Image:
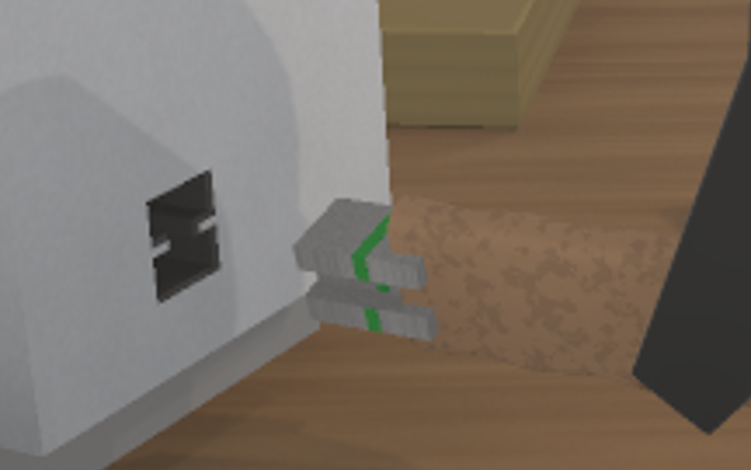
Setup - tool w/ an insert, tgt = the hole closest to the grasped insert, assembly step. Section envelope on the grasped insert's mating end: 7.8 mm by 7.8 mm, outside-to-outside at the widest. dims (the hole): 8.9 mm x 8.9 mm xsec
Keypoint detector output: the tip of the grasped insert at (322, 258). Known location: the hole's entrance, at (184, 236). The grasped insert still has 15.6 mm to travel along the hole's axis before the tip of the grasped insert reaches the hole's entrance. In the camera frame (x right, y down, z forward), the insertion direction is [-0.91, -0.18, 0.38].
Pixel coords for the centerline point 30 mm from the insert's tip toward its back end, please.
(629, 309)
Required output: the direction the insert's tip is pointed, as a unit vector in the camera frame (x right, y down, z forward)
[-0.91, -0.18, 0.37]
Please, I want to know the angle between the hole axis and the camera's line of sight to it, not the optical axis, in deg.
55°
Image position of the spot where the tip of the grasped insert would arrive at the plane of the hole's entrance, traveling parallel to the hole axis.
(175, 232)
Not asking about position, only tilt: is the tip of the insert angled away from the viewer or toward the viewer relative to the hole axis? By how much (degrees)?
toward, 1°
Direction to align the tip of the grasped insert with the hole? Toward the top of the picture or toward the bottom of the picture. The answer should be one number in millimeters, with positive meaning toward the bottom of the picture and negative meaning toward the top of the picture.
0.2
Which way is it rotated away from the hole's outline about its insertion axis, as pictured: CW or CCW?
CCW
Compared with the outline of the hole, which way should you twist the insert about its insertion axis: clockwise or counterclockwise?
Twist it clockwise.
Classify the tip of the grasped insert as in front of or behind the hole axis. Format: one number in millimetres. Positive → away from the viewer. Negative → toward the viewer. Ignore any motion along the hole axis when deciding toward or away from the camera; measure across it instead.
-1.4
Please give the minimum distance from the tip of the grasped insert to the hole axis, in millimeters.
1.4 mm
